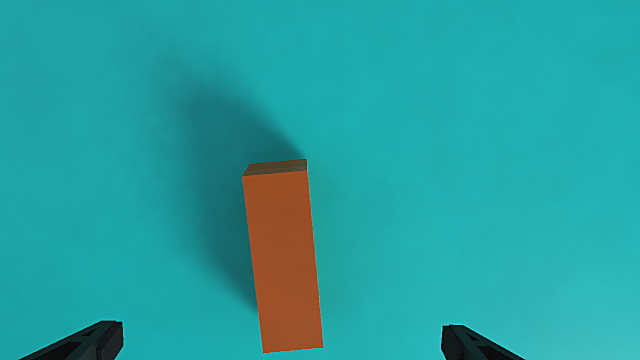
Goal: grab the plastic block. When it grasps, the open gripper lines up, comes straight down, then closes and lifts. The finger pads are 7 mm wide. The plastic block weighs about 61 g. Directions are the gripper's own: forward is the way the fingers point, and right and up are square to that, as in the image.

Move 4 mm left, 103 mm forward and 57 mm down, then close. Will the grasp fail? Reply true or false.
true

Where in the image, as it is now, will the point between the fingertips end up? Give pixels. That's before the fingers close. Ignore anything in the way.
(280, 337)

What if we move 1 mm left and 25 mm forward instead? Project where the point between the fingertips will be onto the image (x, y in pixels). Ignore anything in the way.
(285, 297)

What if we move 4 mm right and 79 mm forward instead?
(300, 243)

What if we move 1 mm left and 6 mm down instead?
(280, 354)

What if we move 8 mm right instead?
(313, 335)
